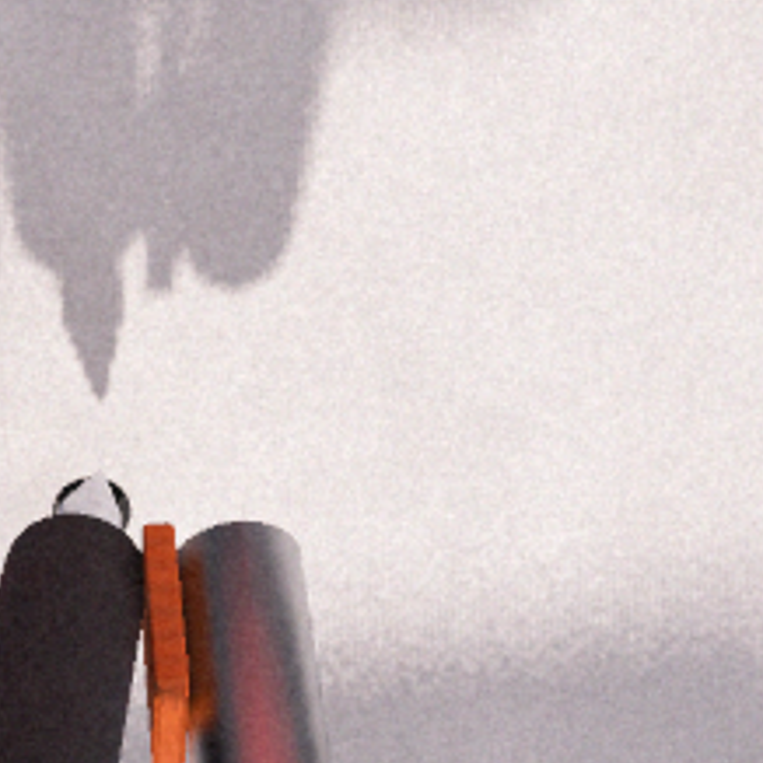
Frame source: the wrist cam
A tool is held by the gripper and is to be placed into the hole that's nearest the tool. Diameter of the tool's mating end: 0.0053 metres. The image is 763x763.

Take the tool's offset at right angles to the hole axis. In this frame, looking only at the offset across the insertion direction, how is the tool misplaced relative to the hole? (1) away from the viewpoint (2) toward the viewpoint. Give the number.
2

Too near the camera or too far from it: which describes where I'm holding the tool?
Too near the camera.

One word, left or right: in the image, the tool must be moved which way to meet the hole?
left

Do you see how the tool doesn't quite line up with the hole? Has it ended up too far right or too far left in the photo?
It's ended up too far right.

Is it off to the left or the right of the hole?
right

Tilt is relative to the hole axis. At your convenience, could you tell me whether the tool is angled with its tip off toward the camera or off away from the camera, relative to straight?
Toward

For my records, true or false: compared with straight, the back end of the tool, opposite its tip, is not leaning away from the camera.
False

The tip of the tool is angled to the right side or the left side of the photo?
It is angled to the right side.

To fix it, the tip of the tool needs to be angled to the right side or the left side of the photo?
It needs to be angled to the left side.
